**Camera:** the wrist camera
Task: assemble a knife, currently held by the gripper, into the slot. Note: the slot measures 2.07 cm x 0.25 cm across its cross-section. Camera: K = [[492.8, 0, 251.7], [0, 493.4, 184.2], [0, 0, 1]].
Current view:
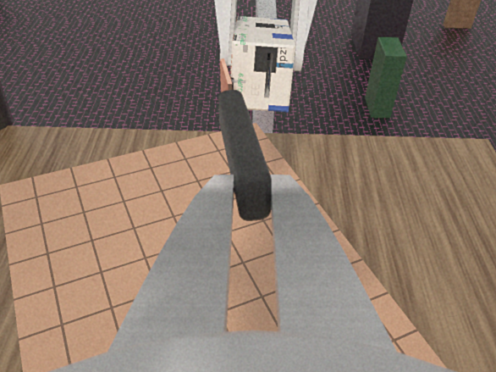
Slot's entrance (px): (268, 75)
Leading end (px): (221, 74)
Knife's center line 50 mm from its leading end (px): (233, 119)
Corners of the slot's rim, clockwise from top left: (267, 52), (273, 53), (269, 98), (263, 97)
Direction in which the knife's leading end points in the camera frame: [-0.14, -0.52, 0.84]
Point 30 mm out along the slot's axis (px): (270, 96)
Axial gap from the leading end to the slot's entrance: 1 mm
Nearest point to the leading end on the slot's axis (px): (268, 76)
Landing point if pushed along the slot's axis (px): (221, 74)
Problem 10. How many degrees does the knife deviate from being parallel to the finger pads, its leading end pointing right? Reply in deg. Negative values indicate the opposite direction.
-8
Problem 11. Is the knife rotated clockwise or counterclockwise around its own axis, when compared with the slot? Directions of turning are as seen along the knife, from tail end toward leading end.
Counterclockwise
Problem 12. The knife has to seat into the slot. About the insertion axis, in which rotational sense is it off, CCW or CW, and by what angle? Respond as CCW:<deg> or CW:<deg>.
CCW:4
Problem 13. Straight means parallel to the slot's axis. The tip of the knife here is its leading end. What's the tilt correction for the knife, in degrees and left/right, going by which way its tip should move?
9° right
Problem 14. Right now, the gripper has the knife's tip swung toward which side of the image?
Left
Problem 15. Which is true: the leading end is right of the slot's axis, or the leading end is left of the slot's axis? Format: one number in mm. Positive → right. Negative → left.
-21
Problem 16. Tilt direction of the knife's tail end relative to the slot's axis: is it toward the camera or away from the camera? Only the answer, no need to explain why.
Away
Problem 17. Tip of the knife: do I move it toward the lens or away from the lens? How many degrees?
Away from the lens, 3°
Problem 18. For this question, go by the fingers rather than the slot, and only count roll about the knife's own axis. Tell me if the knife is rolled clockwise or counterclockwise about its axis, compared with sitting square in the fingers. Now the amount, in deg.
0°
